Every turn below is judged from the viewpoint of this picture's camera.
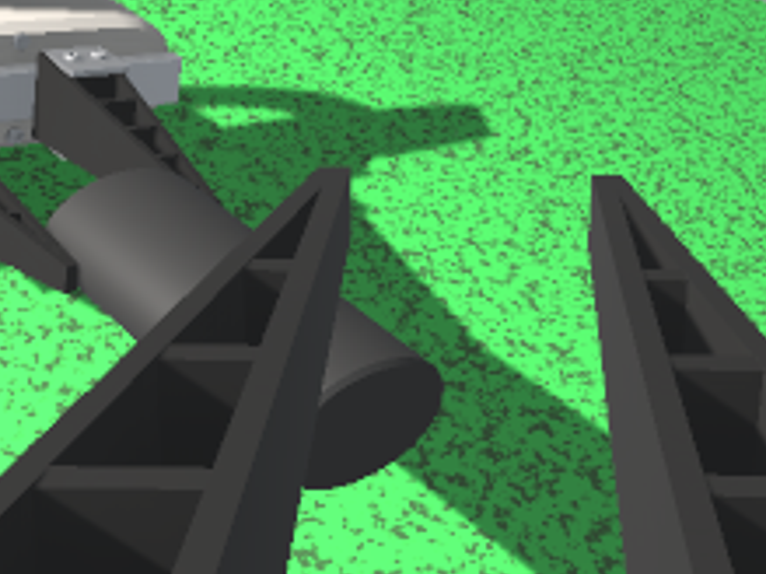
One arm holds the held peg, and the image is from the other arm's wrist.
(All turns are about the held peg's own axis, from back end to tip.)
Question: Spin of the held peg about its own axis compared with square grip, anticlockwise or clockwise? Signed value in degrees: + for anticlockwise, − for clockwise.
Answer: 4.5
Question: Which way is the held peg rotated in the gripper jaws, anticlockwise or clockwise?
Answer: Anticlockwise
